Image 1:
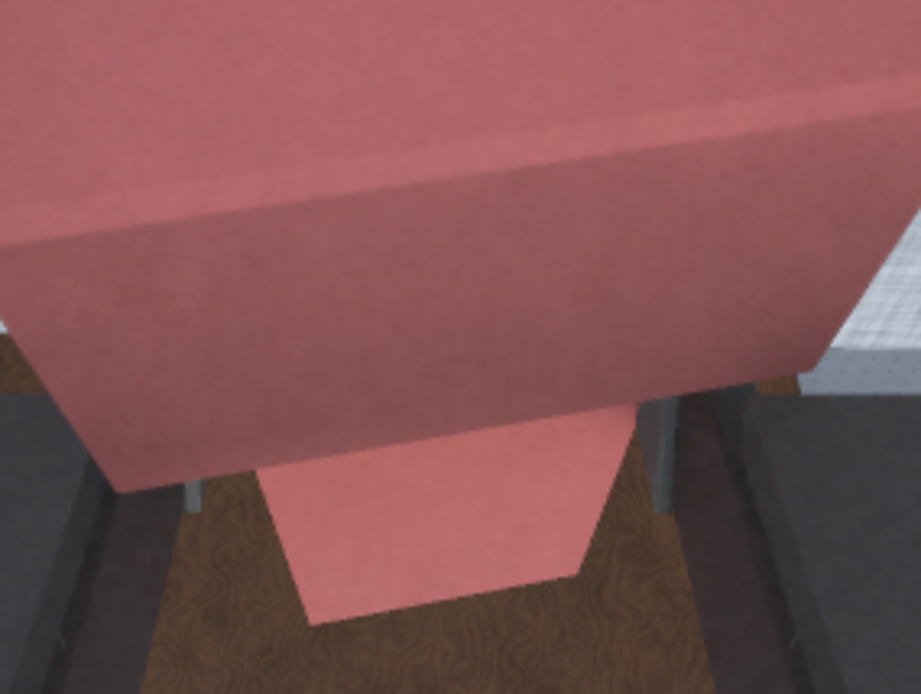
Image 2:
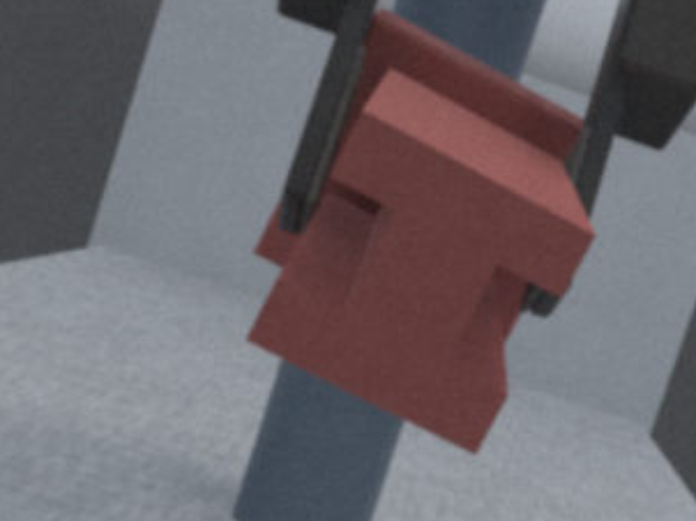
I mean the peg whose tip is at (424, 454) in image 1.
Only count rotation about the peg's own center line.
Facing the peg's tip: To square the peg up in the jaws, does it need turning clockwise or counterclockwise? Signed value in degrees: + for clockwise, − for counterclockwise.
-9
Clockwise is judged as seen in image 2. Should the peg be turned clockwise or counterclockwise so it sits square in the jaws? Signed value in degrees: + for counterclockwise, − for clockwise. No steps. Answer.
9
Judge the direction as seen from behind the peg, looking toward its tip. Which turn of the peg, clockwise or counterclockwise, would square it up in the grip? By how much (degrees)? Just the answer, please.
clockwise, 9 degrees
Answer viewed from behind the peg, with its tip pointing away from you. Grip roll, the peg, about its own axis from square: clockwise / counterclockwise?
counterclockwise
